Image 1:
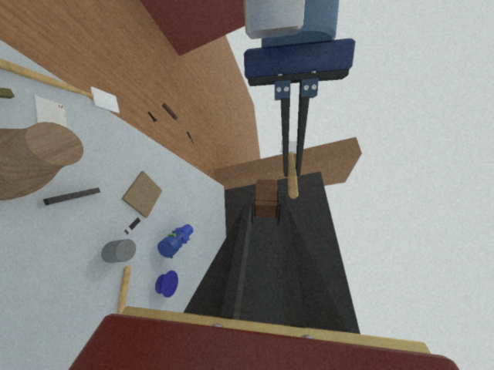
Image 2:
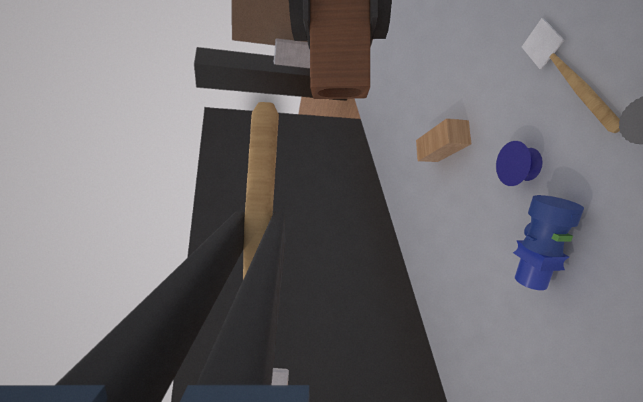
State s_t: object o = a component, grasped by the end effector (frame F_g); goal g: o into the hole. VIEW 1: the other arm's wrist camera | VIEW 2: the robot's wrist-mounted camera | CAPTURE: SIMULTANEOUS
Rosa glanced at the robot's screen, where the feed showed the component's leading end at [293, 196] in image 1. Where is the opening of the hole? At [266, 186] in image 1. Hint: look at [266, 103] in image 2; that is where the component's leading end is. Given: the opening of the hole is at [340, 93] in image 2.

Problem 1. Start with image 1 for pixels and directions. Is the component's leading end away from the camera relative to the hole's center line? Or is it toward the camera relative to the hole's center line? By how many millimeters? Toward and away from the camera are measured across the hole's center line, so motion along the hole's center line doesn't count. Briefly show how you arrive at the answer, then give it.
Image 1: leading end at [293, 196], hole at [266, 186]
Image 2: leading end at [266, 103], hole at [340, 93]
Let g be the gap along the axis, d the offset away from image 1's camera, and s the offset to the right in image 1
s ≈ 27.2 mm
In image 1 it looks -10.3 mm out along the axis: 0.53 g - 0.84 d + 0.12 s = -10.3
In image 2 it looks 3.5 mm out along the axis: 0.97 g + 0.25 d - 0.04 s = 3.5
Solving: g = 0.5 mm, d = 16.5 mm
So: 16.5 mm away
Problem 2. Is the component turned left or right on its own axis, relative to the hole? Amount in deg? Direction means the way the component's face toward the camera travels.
1° right
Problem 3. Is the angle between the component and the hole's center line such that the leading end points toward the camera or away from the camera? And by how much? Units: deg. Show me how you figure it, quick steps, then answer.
Leading end at [293, 196]
50 mm back along its center line: [291, 171]
If it were straight, that would be at [289, 175]
The difference has a component of 3.7 px toward the camera
At about 0.68 px/mm, that's 3.7 / 0.68 = 5.4 mm
Its tail end leans asin(5.4 / 50) = 6° that way, so its leading end points away from the camera
So: 6° away
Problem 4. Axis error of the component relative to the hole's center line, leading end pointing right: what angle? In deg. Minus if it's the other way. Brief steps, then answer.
Leading end at [293, 196]
50 mm back along its center line: [291, 171]
If it were straight, that would be at [289, 175]
The difference has a component of 2.8 px right
At about 0.79 px/mm, that's 2.8 / 0.79 = 3.5 mm
Its tail end leans asin(3.5 / 50) = 4° that way, so its leading end points left
So: -4
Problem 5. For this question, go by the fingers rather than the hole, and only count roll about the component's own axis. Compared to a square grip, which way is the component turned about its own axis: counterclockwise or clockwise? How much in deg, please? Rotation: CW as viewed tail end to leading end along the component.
3° counterclockwise
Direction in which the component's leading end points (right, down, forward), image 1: [-0.16, 0.61, -0.77]
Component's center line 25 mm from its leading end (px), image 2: [261, 166]
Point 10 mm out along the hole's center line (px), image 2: [340, 121]
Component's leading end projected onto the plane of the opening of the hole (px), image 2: [266, 102]
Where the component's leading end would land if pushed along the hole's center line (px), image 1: [293, 197]
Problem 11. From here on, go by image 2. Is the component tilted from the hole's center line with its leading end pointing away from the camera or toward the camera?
Away
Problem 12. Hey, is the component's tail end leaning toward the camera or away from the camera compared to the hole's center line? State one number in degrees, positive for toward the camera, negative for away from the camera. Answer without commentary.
6
